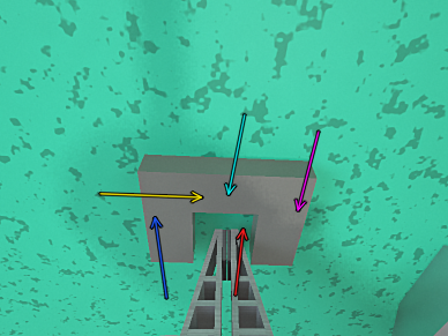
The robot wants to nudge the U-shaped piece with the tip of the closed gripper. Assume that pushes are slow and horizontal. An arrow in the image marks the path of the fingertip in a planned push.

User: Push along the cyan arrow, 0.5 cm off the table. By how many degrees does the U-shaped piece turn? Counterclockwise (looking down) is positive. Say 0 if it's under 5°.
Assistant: 0
